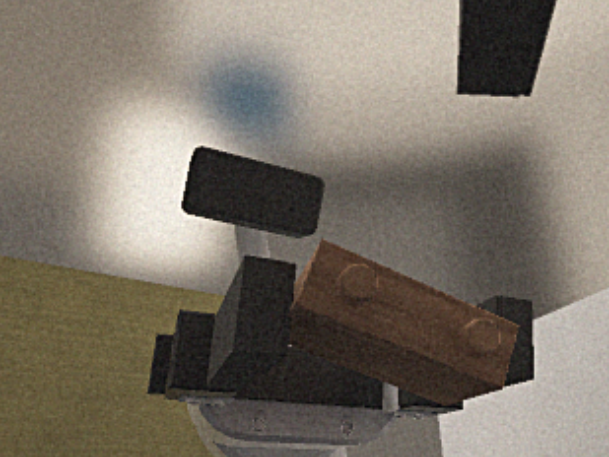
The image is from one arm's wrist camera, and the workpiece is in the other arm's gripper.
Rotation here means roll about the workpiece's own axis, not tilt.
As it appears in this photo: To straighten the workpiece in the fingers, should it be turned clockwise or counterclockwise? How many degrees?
16° counterclockwise
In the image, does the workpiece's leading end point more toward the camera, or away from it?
toward
